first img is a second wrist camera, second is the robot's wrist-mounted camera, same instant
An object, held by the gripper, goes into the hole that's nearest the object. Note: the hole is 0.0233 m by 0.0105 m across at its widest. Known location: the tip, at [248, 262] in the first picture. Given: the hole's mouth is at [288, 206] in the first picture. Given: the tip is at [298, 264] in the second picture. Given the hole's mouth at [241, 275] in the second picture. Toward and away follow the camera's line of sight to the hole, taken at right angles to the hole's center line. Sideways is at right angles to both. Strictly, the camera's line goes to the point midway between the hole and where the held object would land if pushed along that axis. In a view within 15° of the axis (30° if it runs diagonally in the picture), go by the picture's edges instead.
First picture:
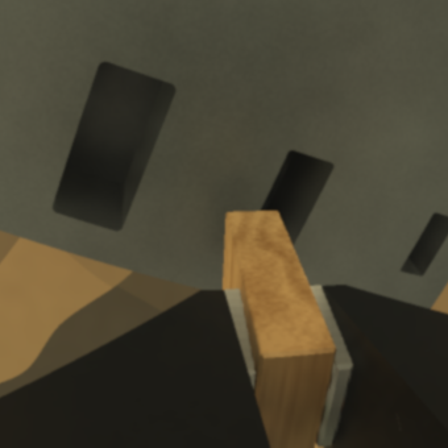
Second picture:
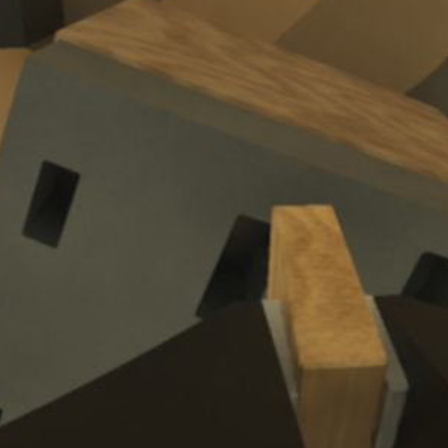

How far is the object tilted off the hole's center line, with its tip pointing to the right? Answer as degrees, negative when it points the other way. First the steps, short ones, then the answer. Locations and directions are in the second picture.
Tip at [298, 264]
30 mm back along its center line: [322, 382]
If it were straight, that would be at [318, 372]
The difference has a component of 4.5 px to the right
At about 7.88 px/mm, that's 4.5 / 7.88 = 0.6 mm
Its tail end leans asin(0.6 / 30) = 1° that way, so its tip points to the left
Answer: -1
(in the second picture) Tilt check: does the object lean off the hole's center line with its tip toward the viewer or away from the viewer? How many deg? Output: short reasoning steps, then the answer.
If it were straight, the object would be seen about 28° from end-on
It's seen about 32° from end-on
Its tail end leans 32 - 28 = 4° away from the viewer, so its tip points toward the viewer
Answer: Toward, 4°
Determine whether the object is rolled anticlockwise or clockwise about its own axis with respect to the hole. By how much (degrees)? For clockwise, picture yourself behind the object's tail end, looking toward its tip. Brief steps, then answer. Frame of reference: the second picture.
Across its tip, its midline runs from [271, 265] to [324, 264]
Matched to the hole, that would run from [273, 257] to [321, 271]
So it's rolled about 20° anticlockwise
Answer: Anticlockwise, 20°
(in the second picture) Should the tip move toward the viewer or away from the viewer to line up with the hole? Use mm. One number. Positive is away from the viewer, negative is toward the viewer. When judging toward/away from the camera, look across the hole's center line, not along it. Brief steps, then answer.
The second picture: tip at [298, 264], hole at [241, 275]
The first picture: tip at [248, 262], hole at [288, 206]
Let g be the gap along the axis, d the offset away from the second picture's camera, and s the offset to the right in the second picture
s ≈ 10.0 mm
In the second picture it looks -1.6 mm out along the axis: 0.48 g + 0.87 d - 0.08 s = -1.6
In the first picture it looks 6.5 mm out along the axis: 0.54 g - 0.79 d - 0.28 s = 6.5
Solving: g = 8.8 mm, d = -5.8 mm
Answer: +5.8
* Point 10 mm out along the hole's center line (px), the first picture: [300, 232]
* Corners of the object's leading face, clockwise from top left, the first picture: [228, 213], [275, 211], [267, 306], [223, 308]
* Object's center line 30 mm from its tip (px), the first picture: [277, 366]
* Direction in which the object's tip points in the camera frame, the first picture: [-0.02, -0.25, 0.97]
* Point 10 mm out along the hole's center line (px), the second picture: [242, 303]
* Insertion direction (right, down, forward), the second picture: [0.05, -0.19, 0.98]
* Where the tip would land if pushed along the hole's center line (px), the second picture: [293, 242]
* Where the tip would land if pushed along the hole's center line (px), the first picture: [241, 238]
